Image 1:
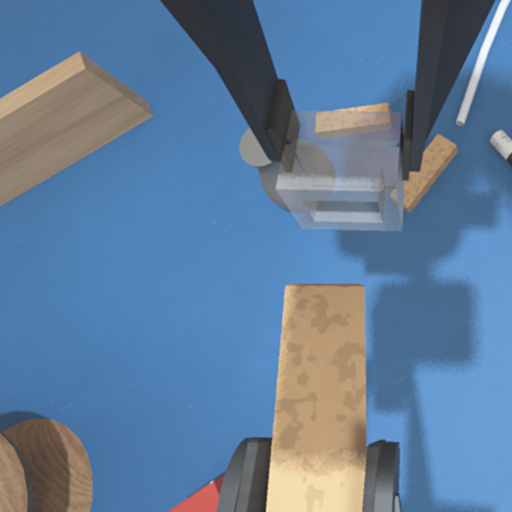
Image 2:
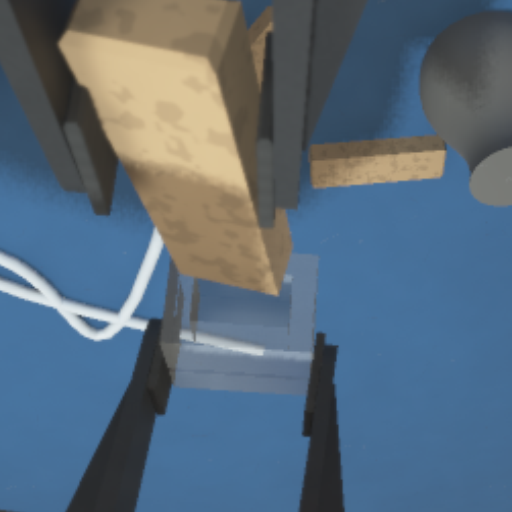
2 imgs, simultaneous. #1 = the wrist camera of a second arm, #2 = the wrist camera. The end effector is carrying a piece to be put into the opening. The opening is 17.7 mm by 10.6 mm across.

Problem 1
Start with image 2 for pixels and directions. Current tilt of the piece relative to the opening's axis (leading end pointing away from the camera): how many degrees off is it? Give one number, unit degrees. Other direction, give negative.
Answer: 3
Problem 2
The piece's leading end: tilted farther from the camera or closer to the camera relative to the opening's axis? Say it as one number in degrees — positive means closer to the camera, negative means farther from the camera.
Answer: -3
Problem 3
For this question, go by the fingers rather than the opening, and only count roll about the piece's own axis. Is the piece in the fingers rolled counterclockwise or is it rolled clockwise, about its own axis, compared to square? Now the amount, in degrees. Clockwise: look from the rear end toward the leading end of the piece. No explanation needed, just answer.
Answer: Clockwise, 12°
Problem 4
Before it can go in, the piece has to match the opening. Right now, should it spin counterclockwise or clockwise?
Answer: counterclockwise
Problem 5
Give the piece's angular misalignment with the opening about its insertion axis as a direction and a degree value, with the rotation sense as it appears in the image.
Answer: clockwise 12 deg
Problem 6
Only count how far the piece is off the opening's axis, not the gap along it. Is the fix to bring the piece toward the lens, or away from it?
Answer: Away from the lens, 4.7 mm.
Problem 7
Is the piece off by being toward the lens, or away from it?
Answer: Toward the lens, 4.7 mm.
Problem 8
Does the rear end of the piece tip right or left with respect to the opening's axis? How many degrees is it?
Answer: Left, 7°
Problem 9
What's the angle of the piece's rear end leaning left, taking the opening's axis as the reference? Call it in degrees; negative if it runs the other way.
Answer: 7
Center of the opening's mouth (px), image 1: (344, 212)
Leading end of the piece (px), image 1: (326, 289)
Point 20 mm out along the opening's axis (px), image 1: (334, 290)
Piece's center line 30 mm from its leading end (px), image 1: (321, 444)
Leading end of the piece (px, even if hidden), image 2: (238, 262)
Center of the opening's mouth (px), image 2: (241, 297)
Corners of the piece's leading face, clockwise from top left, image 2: (202, 234), (286, 253), (274, 291), (189, 272)
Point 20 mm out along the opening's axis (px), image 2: (236, 240)
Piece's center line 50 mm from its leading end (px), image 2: (158, 45)
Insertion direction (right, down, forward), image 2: [-0.09, 0.34, 0.94]
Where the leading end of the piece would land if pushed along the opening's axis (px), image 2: (242, 321)
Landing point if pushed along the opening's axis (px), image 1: (338, 202)
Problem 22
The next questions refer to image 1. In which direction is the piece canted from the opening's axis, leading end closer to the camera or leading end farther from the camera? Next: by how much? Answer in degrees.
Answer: Farther, 6°
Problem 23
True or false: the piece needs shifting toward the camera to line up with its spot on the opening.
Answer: False
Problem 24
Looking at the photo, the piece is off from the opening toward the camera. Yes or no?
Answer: Yes
